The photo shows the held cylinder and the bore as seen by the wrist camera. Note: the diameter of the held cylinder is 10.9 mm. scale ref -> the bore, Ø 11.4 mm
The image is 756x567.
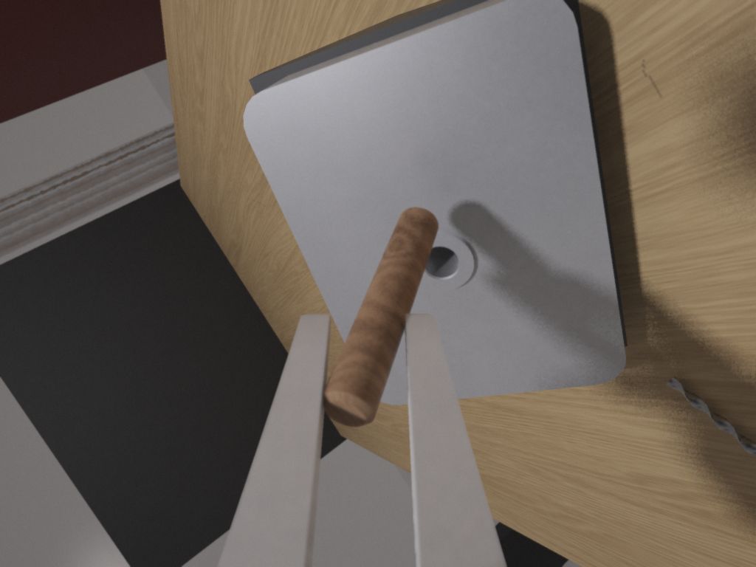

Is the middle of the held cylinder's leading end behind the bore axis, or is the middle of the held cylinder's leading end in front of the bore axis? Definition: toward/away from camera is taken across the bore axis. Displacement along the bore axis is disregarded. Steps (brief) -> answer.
Tip at [419, 221], bore at [440, 263]
Gap along the axis ≈ 15.6 mm
Pushed straight in, it lands at [427, 198]
Its miss has a component of 60.0 px toward the viewer
Scale that way ≈ 2.91 px/mm
Offset = 60.0 / 2.91 = 20.6 mm
Answer: in front
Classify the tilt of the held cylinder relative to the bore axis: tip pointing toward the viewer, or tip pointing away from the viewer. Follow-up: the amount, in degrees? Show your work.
Tip at [419, 221]
50 mm back along its center line: [363, 366]
If it were straight, that would be at [383, 336]
The difference has a component of 38.2 px away from the viewer
At about 3.77 px/mm, that's 38.2 / 3.77 = 10.1 mm
Its tail end leans asin(10.1 / 50) = 12° that way, so its tip points toward the viewer
Answer: 12 degrees toward
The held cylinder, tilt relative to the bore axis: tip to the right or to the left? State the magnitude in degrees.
3 degrees right
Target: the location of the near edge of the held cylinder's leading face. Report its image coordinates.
[422, 208]
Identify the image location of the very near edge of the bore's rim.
[444, 248]
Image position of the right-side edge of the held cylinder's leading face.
[434, 225]
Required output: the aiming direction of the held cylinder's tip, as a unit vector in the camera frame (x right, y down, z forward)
[0.28, -0.68, 0.68]
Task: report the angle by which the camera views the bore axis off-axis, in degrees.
31
